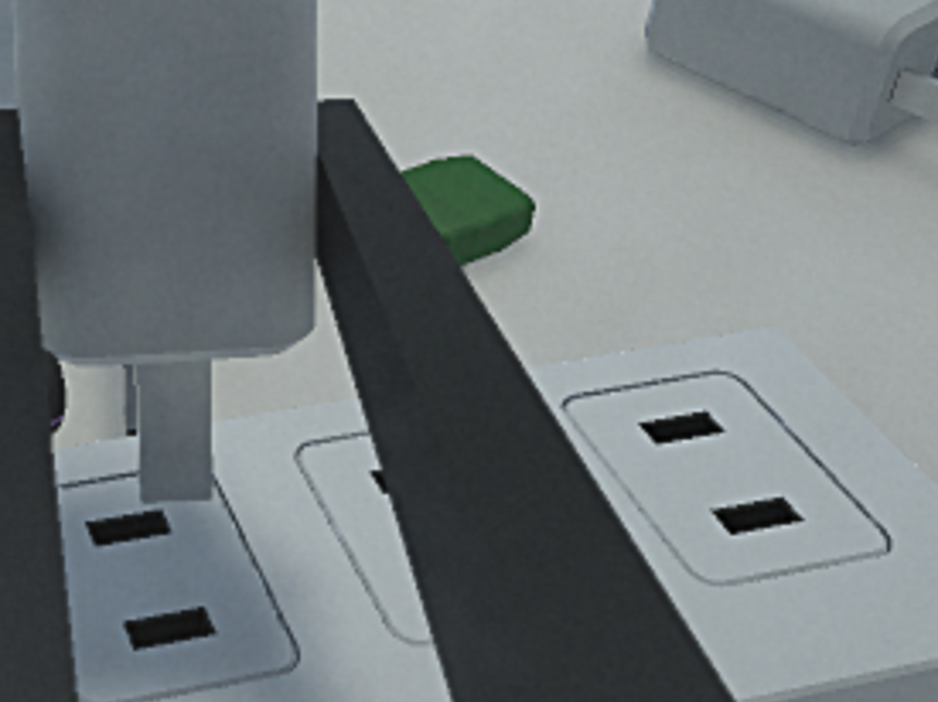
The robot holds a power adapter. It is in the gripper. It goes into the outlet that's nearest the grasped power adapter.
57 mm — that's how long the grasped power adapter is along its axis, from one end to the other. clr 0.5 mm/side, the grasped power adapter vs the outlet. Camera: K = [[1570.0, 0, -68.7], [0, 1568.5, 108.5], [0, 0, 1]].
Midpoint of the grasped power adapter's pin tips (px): (166, 461)
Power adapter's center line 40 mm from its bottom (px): (155, 47)
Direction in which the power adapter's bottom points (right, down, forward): [0.07, 0.94, 0.33]
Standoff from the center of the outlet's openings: 15 mm
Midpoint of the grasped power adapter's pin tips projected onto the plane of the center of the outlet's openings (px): (158, 574)
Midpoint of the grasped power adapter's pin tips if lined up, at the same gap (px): (155, 463)

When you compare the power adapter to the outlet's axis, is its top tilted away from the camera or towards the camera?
Away

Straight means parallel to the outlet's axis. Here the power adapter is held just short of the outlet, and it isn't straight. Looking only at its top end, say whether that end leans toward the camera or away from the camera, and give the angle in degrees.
Away from the camera, 13°

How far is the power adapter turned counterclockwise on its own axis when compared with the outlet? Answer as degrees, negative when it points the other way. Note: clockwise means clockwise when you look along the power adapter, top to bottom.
-11

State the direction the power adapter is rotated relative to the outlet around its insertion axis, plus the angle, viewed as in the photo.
clockwise, 11°

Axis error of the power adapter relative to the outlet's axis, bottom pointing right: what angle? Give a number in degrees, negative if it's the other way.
5

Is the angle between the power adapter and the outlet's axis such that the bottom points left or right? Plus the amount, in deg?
Right, 5°

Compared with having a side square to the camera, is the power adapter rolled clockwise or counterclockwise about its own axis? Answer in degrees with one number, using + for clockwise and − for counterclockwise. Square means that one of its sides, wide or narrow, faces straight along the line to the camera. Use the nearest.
-7
